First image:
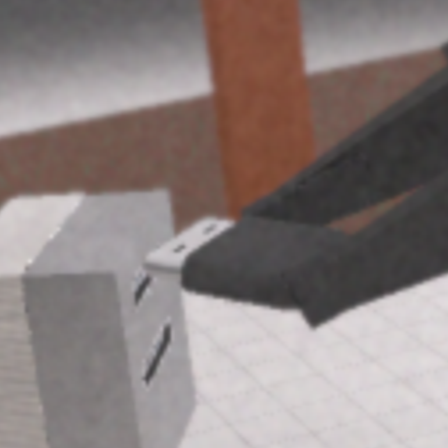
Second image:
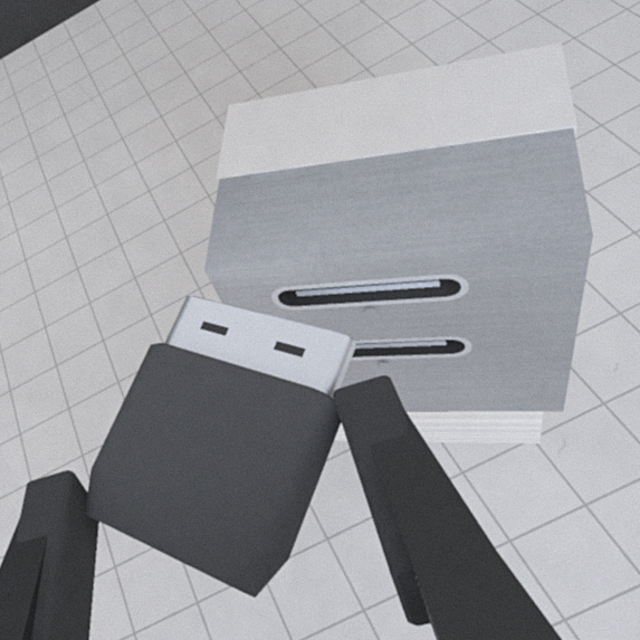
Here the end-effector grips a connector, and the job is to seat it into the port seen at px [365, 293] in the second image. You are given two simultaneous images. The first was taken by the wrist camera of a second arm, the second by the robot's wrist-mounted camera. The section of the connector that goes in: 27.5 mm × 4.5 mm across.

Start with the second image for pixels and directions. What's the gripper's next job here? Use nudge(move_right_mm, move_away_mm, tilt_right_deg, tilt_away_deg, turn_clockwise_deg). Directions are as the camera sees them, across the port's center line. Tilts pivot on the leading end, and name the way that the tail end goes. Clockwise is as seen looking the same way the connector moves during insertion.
nudge(14.5, 7.3, 17, -10, 0)

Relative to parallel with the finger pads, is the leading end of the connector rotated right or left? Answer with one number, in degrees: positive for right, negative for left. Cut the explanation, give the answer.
37

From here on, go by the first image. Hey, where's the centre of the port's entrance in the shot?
(146,275)

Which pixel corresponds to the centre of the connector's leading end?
(177,246)

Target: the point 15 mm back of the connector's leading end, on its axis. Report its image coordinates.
(242,257)

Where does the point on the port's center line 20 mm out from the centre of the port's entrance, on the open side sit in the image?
(238,270)

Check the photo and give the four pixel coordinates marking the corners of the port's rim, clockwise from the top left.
(158,242), (160,263), (134,309), (131,287)

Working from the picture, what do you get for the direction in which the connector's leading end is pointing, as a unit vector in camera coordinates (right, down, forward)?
[-0.85, -0.12, 0.51]

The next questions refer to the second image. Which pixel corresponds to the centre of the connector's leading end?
(266,319)

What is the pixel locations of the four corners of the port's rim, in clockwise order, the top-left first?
(275,290), (459,277), (460,295), (282,307)

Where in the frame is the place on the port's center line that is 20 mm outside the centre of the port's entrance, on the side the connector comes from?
(362,407)

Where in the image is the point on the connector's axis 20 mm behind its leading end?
(212,443)

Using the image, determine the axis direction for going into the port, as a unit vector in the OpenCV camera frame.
[0.17, -0.85, 0.50]

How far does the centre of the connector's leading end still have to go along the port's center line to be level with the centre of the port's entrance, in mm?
10 mm

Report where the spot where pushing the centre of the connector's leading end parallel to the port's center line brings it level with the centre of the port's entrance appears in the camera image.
(272,261)

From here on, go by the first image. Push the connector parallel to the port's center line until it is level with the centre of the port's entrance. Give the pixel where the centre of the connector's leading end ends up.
(127,248)

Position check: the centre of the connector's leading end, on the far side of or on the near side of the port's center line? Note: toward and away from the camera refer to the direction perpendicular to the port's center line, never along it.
near side

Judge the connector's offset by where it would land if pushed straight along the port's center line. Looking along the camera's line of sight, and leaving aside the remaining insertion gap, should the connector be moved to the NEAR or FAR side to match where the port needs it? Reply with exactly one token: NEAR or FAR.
FAR
